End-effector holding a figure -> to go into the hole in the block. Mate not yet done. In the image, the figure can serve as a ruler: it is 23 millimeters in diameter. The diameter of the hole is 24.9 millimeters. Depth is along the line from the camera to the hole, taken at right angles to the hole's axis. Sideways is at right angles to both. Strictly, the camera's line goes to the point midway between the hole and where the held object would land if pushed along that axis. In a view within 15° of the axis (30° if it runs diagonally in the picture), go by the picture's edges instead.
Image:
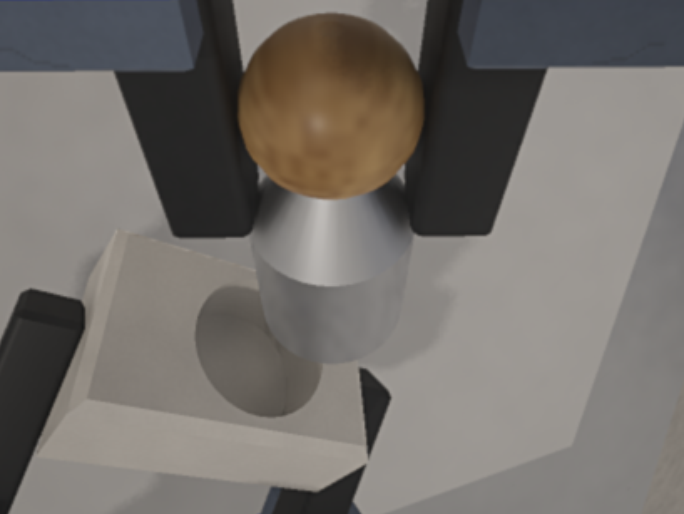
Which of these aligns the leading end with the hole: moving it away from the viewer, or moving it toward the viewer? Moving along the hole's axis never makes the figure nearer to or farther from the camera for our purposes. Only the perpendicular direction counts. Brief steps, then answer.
Leading end at [332, 296], hole at [262, 343]
Gap along the axis ≈ 15.2 mm
Pushed straight in, it lands at [286, 338]
Its miss has a component of 22.0 px away from the viewer
Scale that way ≈ 4.56 px/mm
Offset = 22.0 / 4.56 = 4.8 mm
=> toward
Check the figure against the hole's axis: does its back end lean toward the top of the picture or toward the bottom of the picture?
up
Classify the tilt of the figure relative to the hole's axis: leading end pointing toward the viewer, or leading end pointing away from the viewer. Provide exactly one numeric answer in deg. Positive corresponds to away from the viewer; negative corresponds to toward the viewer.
26
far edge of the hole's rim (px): [301, 307]
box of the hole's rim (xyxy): [195, 279, 322, 417]
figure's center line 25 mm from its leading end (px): [331, 202]
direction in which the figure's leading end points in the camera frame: [0.01, 0.70, 0.72]
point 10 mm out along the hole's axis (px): [291, 315]
